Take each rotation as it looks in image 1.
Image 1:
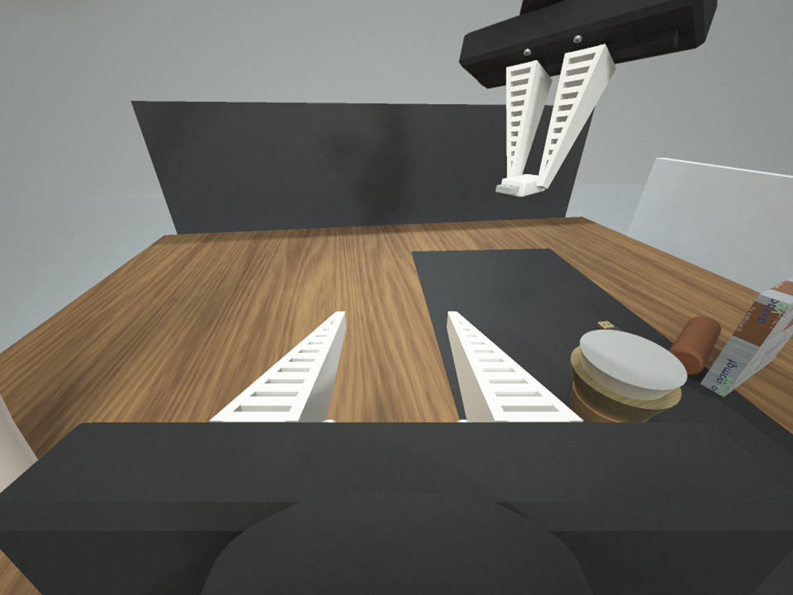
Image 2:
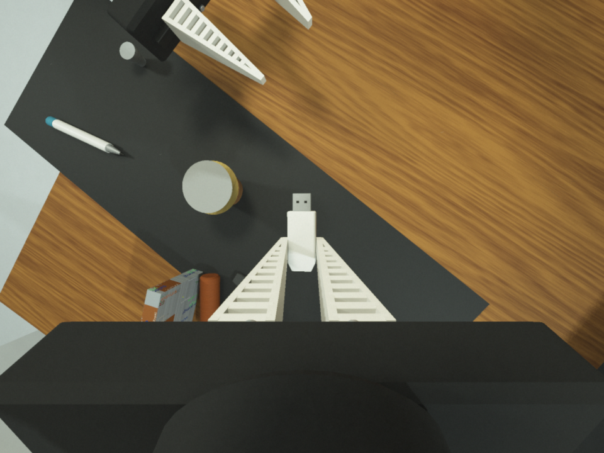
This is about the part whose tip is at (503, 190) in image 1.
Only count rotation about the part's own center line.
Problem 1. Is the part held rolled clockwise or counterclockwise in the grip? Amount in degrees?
6 degrees clockwise
